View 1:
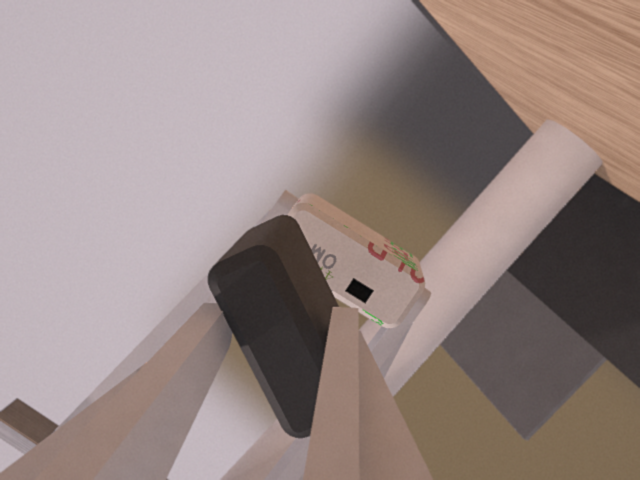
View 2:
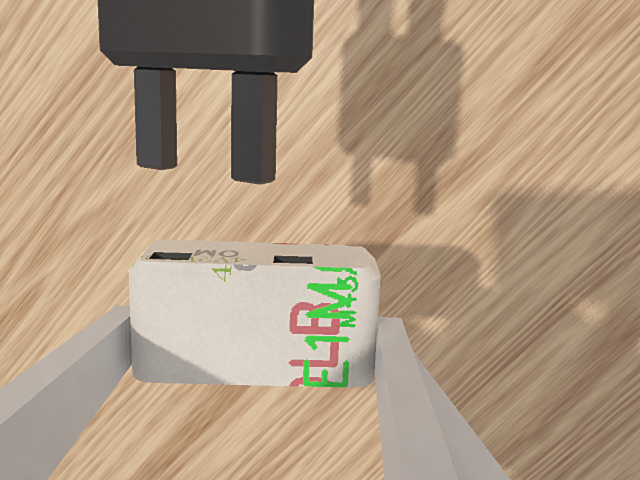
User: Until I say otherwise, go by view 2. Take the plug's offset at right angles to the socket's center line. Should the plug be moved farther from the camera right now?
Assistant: No
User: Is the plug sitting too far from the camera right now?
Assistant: Yes
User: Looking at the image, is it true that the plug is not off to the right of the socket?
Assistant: Yes
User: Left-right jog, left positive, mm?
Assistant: -5.1 mm
